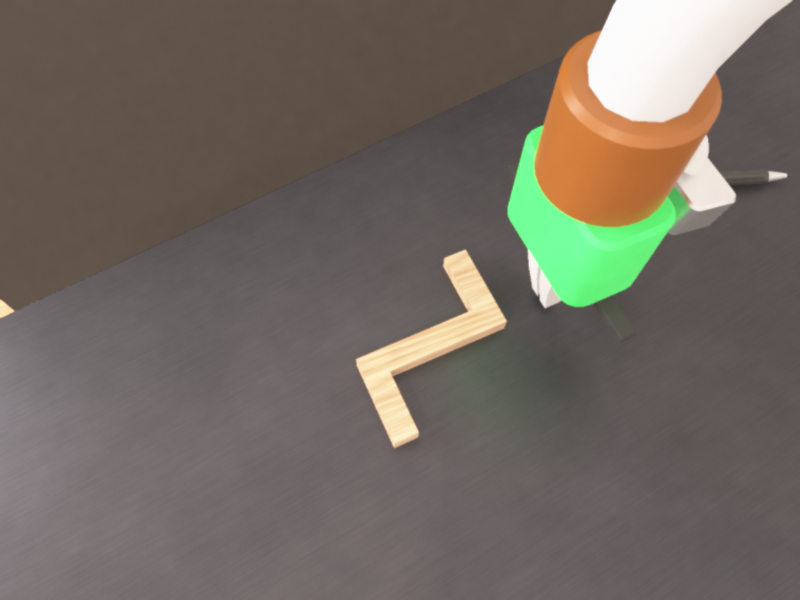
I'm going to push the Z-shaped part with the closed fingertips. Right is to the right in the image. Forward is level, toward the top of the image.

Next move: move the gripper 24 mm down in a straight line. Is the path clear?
No.
